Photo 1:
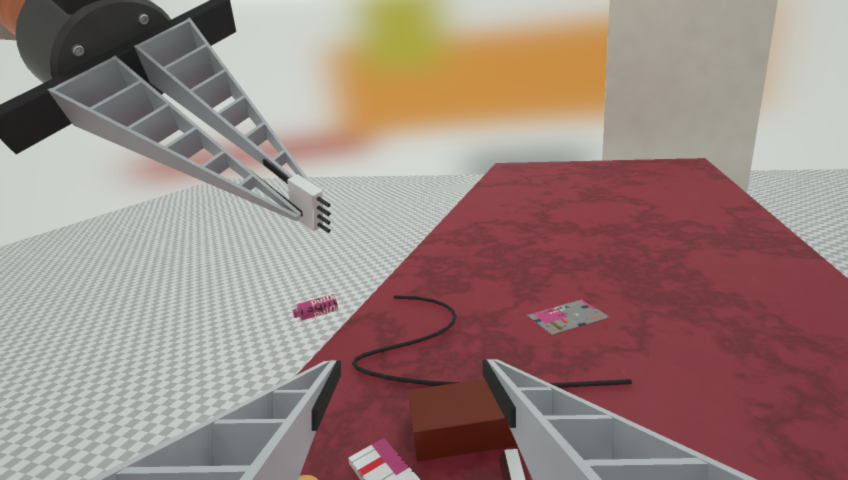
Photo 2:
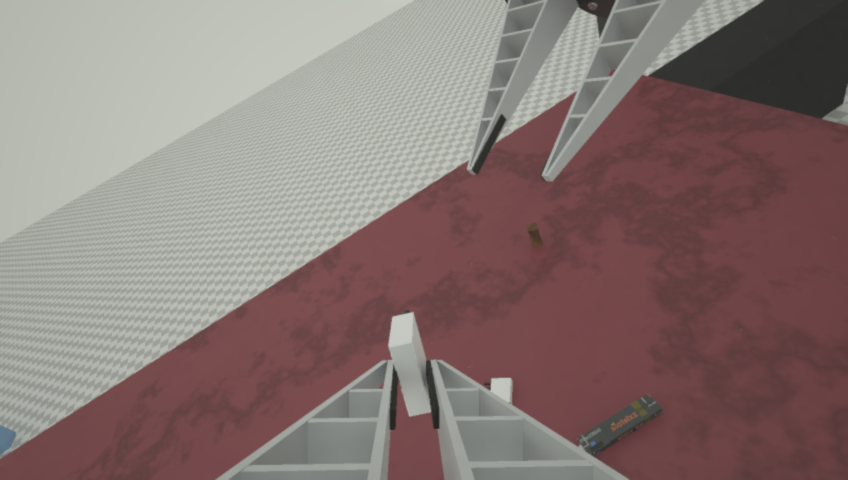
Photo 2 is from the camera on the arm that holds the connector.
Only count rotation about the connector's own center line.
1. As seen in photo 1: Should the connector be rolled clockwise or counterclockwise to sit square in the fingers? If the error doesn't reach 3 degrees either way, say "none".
Counterclockwise

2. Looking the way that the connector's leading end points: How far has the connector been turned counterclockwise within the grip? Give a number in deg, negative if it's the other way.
15

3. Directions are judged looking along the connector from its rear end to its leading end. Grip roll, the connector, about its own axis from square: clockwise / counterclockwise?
Counterclockwise

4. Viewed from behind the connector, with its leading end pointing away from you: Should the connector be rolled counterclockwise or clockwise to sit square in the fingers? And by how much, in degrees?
Clockwise, 15 degrees

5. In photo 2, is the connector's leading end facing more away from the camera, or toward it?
Away
